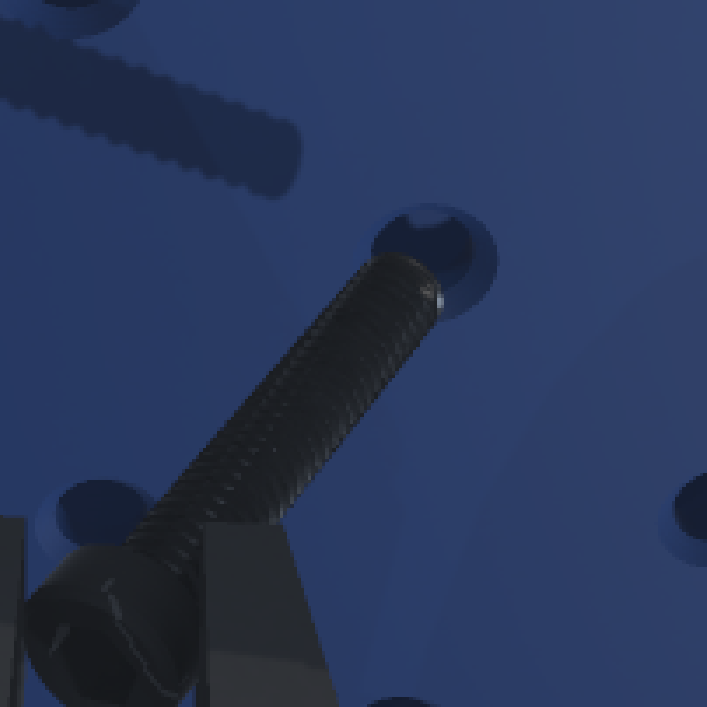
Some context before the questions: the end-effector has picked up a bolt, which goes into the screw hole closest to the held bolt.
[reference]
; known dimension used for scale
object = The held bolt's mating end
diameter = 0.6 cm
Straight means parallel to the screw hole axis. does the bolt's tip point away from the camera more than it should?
yes

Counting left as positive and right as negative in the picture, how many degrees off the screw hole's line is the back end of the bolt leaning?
28°

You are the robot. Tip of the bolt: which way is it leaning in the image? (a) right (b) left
a

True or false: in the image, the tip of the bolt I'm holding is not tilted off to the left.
True

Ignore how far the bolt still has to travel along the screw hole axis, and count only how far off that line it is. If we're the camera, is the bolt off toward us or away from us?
toward us

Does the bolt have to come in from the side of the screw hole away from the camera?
No

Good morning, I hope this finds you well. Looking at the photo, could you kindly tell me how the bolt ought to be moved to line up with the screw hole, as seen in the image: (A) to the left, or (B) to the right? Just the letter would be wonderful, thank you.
B

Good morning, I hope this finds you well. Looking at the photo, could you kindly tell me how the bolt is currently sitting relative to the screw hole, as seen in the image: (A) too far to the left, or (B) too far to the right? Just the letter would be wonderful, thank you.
A
